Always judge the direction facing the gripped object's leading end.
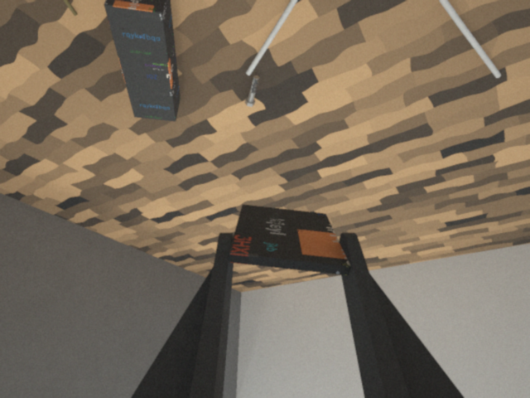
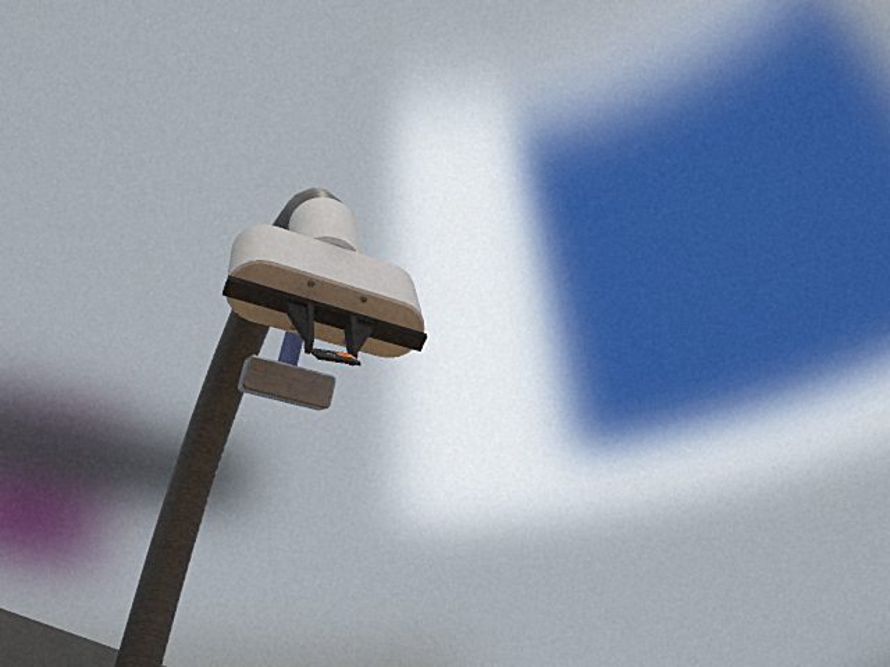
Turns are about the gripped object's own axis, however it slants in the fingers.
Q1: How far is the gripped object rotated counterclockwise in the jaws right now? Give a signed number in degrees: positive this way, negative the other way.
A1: 6.3
